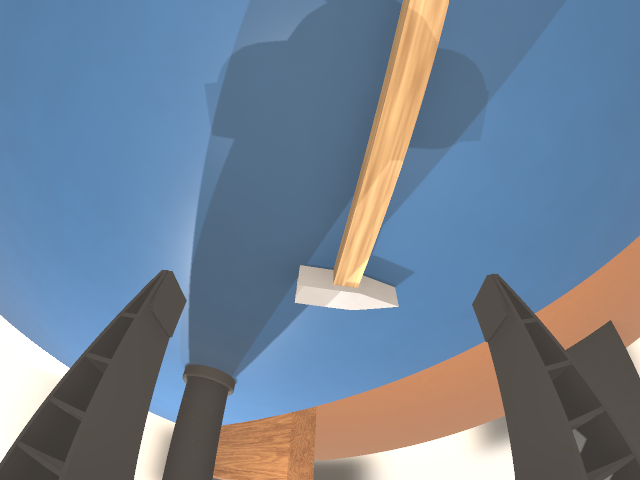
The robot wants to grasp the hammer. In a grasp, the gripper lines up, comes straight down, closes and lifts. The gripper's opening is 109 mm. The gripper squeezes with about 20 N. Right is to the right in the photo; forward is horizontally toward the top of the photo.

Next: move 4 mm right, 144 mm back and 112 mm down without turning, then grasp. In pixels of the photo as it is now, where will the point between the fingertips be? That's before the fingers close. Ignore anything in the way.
(331, 302)

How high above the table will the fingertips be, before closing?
9 mm

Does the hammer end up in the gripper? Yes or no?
No
